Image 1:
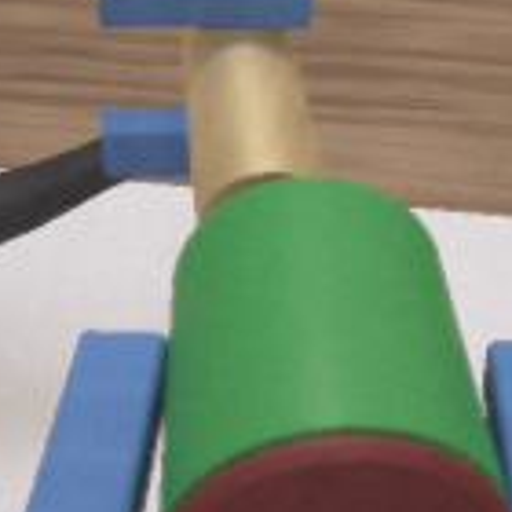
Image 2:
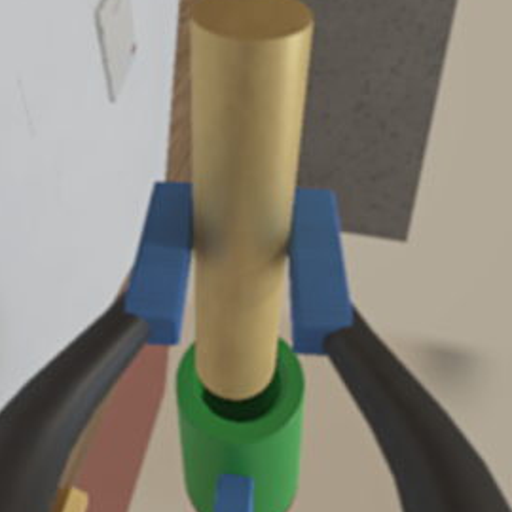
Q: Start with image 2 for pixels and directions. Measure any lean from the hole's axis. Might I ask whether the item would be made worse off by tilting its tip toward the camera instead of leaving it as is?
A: No
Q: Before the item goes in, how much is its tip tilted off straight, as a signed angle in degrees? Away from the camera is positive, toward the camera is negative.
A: +4°
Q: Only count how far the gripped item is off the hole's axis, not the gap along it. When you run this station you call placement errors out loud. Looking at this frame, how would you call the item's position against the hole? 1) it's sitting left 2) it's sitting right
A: 1
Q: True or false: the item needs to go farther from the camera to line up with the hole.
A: True
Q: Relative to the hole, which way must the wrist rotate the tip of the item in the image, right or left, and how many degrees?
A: Right, 2 degrees
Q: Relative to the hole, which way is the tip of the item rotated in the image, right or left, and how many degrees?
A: Left, 2 degrees
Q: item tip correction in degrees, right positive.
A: 2
